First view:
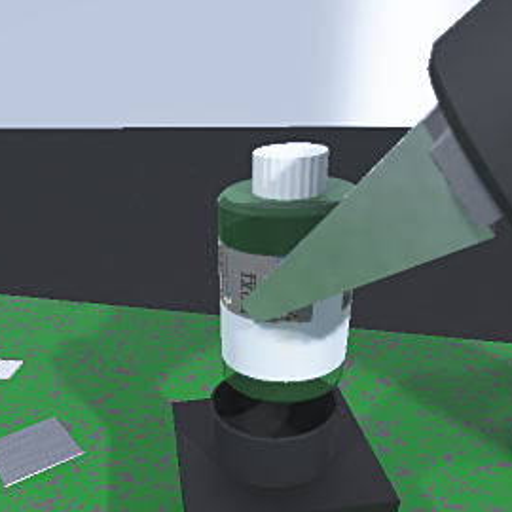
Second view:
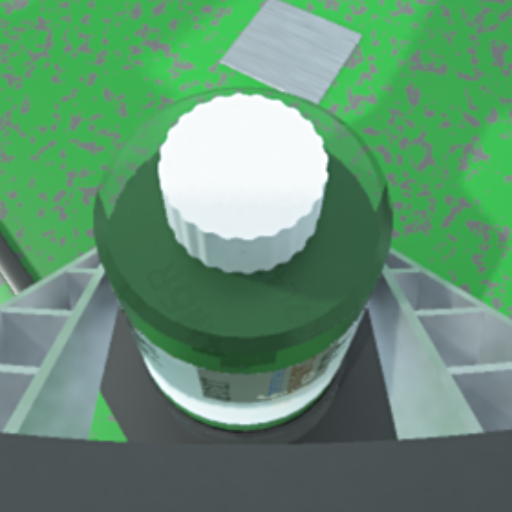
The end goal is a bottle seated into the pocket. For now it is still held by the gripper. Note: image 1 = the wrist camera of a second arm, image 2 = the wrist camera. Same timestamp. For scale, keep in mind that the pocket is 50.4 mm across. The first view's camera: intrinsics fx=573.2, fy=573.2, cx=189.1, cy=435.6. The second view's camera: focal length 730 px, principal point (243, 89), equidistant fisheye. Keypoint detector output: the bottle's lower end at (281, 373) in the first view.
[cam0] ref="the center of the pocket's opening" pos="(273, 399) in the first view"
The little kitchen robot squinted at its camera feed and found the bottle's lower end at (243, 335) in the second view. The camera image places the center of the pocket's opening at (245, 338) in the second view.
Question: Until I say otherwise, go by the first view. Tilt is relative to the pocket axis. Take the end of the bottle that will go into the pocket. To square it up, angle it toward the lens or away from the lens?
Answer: Away from the lens

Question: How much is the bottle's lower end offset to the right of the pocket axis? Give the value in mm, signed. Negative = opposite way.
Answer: 3

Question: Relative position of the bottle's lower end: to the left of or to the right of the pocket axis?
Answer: Right

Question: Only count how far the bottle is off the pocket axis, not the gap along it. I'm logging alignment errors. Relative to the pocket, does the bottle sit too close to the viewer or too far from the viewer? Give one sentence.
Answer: It sits too close to the viewer.
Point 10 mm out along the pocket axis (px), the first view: (273, 379)
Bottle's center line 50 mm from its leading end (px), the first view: (286, 248)
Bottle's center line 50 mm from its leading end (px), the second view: (243, 252)
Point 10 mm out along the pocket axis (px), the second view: (243, 327)
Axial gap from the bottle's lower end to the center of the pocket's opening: 14 mm
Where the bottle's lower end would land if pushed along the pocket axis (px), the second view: (245, 350)
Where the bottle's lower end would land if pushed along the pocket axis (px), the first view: (280, 401)
